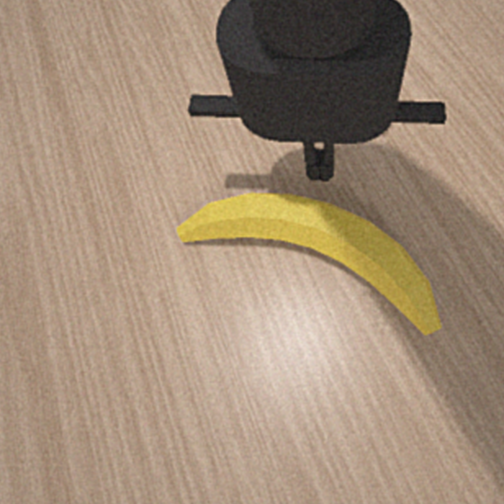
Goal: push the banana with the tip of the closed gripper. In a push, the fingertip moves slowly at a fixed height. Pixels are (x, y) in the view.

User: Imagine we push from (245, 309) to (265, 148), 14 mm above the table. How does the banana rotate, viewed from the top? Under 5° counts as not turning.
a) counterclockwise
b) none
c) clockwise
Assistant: c
